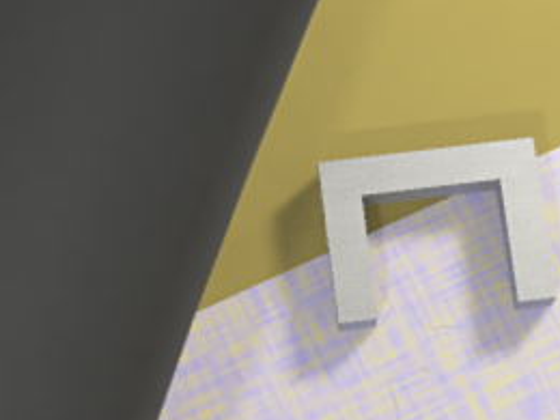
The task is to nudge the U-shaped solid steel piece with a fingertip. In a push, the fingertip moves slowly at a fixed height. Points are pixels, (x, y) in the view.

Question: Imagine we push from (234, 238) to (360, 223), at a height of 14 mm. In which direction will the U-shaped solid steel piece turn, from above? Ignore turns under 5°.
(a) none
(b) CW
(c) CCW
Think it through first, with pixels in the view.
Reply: In the view, it goes mostly right.
The center of mass is at (432, 216).
The push's line passes through the center of mass.
Pushing right, through the center of mass, slides it with almost no turn.
Answer: a
